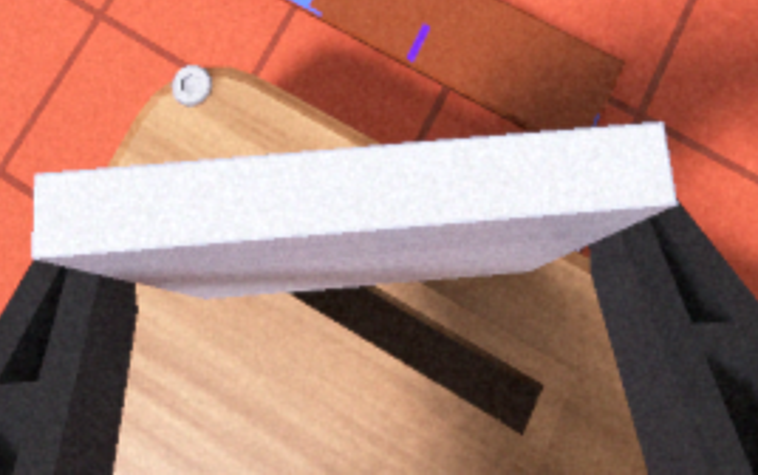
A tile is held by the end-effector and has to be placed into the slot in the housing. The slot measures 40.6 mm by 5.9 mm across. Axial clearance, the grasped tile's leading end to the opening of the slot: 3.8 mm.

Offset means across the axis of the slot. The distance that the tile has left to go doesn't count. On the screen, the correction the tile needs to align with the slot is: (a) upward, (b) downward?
(b) downward
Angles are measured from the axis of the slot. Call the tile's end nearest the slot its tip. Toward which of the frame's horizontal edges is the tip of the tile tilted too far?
Toward the top edge
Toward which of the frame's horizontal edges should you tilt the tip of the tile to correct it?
Toward the bottom edge
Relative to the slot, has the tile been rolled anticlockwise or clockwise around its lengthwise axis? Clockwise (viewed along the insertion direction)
Anticlockwise
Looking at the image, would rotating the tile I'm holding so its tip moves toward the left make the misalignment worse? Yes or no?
Yes
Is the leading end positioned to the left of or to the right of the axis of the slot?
Left
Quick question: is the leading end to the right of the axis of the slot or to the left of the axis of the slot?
Left
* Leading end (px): (365, 263)
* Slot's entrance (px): (382, 319)
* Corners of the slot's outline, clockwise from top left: (253, 213), (544, 385), (523, 436), (229, 258)
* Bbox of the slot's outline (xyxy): [229, 213, 544, 436]
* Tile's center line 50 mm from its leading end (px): (361, 236)
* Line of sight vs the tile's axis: 3°
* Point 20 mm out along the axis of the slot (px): (366, 308)
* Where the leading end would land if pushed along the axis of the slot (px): (368, 266)
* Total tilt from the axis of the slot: 6°
